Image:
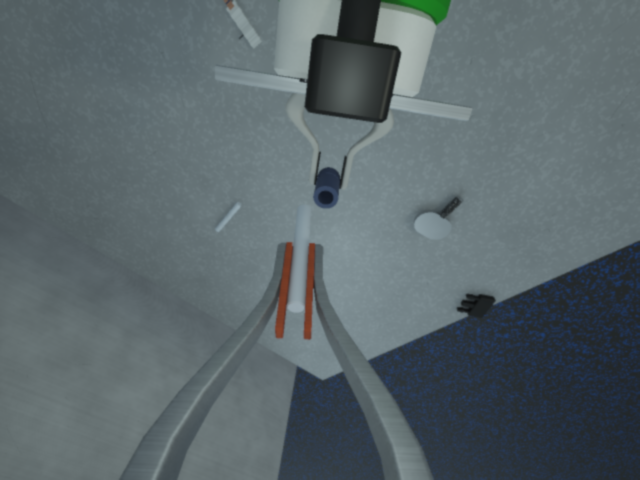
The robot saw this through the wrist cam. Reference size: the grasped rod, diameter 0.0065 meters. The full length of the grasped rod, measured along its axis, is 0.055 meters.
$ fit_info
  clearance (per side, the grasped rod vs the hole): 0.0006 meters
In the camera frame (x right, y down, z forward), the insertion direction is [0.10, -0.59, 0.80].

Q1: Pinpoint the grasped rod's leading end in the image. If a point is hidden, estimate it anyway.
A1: (304, 209)

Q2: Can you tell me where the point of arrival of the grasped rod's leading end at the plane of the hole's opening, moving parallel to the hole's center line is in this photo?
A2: (306, 199)

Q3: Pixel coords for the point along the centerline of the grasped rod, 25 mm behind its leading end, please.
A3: (301, 246)

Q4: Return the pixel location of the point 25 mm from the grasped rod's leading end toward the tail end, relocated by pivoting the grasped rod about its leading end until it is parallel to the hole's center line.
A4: (296, 240)

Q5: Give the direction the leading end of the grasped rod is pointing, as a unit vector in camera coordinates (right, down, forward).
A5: [0.03, -0.68, 0.73]

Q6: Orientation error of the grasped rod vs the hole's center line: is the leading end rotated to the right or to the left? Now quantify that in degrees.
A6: 5.3° left

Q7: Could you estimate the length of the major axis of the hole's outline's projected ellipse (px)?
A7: 16

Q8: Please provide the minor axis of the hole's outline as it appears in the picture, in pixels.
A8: 14

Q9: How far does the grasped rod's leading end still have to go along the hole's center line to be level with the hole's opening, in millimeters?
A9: 10 mm

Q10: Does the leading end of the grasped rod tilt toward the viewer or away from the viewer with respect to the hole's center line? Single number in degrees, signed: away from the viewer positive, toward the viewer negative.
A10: -5.7

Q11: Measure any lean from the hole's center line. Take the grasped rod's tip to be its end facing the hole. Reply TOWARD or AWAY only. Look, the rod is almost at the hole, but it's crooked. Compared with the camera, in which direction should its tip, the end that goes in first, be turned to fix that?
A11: AWAY

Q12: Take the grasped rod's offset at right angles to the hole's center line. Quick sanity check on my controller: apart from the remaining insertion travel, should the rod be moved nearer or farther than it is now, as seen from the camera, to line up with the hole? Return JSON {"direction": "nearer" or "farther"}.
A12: {"direction": "nearer"}

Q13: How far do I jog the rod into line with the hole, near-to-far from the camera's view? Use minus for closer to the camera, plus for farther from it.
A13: -3 mm

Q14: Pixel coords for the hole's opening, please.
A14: (325, 197)
